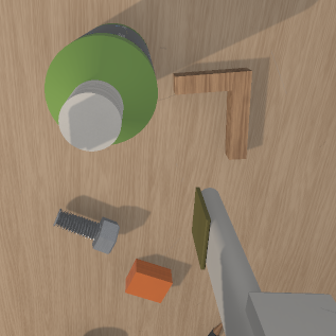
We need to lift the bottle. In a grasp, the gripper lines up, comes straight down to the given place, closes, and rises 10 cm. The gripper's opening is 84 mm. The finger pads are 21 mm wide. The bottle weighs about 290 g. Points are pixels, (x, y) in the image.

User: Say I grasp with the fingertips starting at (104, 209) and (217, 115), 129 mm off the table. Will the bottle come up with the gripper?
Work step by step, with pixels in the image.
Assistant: Way in: clear.
Between the pads: nothing. They close 23 mm to the side of it.
Answer: No
